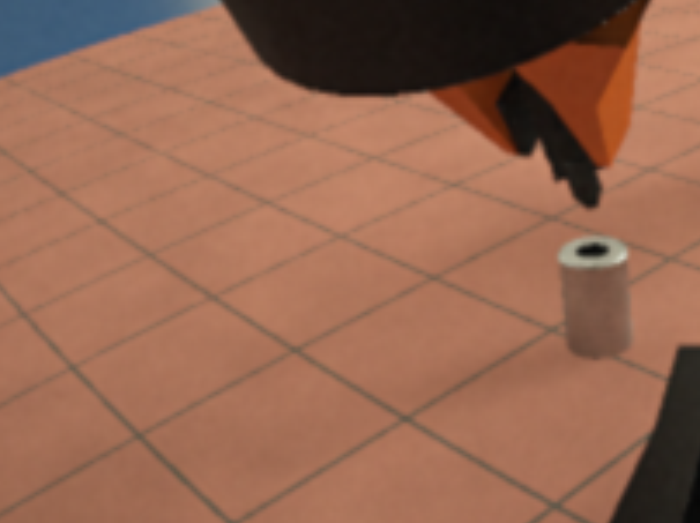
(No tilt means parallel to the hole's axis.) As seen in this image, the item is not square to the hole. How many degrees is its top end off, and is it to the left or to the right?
14 degrees, to the left
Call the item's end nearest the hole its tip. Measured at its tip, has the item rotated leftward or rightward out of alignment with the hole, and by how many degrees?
Rightward, 14°
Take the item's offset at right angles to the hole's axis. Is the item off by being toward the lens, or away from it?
Toward the lens, 4.9 mm.
